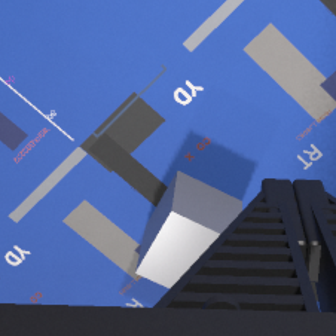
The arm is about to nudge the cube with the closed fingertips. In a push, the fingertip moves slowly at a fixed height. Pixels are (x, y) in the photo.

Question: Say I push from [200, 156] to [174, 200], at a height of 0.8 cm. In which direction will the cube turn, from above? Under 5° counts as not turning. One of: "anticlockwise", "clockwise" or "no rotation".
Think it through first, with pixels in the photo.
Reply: In the photo, it goes mostly down.
The center of mass is at [191, 235]. Projected to the push's height, it's at [192, 221].
The push's line passes left of the center of mass.
Pushing down, left of the center of mass, turns it counterclockwise.
Answer: anticlockwise
